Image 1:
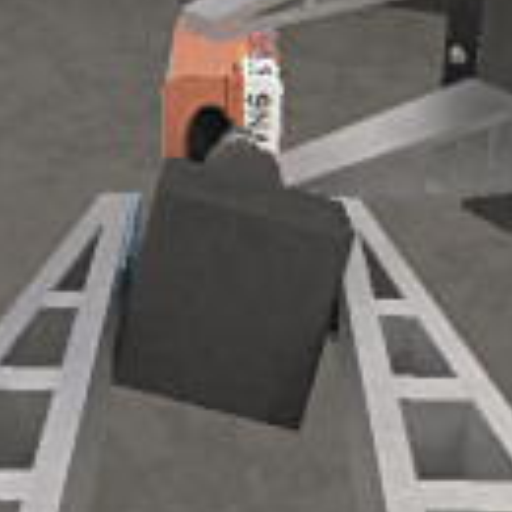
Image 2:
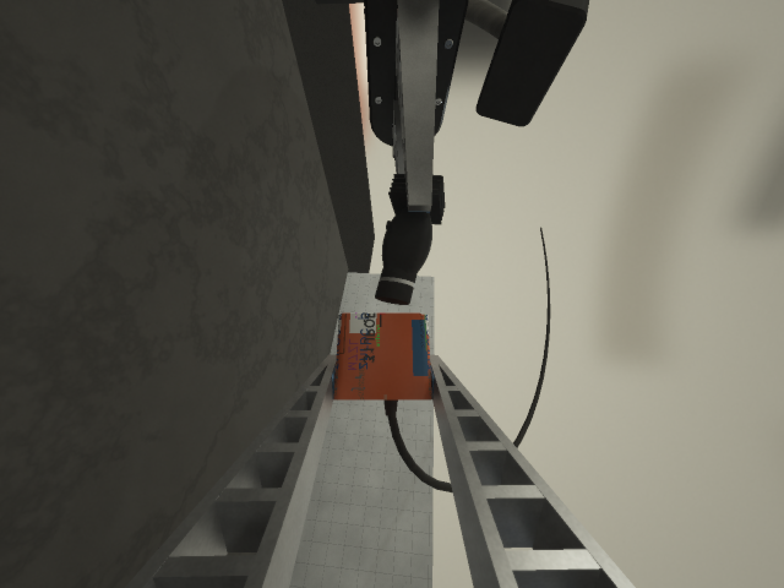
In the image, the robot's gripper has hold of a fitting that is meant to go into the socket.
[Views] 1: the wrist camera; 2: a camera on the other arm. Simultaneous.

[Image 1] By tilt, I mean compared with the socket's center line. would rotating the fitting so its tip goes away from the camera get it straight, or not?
no
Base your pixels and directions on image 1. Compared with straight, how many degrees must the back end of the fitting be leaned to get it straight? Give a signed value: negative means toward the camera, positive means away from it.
+14°
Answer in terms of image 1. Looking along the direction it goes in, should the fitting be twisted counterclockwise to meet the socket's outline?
Yes.
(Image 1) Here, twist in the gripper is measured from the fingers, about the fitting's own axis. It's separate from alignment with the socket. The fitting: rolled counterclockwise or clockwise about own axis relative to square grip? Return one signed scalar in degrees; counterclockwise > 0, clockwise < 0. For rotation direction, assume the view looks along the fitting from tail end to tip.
-14
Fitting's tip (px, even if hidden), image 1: (230, 169)
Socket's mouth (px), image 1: (210, 150)
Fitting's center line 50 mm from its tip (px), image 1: (230, 270)
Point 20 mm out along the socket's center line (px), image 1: (206, 205)
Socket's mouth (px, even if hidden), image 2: (390, 320)
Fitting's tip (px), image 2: (391, 301)
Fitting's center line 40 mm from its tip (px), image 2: (411, 226)
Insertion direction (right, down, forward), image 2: [0.00, 0.94, -0.34]
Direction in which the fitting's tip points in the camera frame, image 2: [-0.24, 0.91, -0.33]
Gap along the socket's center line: 8.1 mm
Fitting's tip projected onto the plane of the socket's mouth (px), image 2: (391, 318)
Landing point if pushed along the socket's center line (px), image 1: (231, 148)
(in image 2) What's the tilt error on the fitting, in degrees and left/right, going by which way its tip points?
14° left
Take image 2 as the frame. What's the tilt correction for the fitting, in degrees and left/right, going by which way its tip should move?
14° right
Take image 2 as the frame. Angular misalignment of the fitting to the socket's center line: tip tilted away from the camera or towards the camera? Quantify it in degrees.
0 degrees
